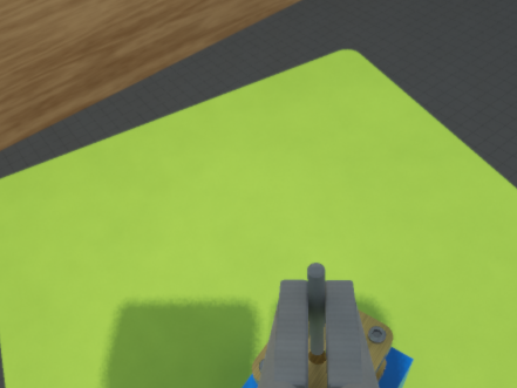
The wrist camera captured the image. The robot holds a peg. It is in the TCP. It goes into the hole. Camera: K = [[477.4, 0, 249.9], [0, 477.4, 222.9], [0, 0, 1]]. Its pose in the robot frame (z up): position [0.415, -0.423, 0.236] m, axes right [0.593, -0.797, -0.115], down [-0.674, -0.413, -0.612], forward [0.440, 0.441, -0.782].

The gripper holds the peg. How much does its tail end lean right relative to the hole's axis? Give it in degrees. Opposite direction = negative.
0.0
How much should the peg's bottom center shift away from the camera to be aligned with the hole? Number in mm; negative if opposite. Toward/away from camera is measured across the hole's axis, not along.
0
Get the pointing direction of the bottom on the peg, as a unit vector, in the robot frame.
[0.00, 0.00, -1.00]
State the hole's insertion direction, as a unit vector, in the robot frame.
[0.00, 0.00, -1.00]
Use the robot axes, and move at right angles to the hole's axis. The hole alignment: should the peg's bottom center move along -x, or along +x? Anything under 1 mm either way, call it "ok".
ok
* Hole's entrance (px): (317, 355)
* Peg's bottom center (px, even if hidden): (317, 349)
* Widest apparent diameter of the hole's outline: 18 px
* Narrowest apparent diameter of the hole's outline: 17 px
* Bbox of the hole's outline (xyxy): [308, 347, 326, 363]
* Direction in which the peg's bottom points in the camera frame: [0.12, 0.61, 0.78]
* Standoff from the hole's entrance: 4 mm
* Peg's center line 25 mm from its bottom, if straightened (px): (316, 315)
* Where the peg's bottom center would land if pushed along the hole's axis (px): (317, 354)
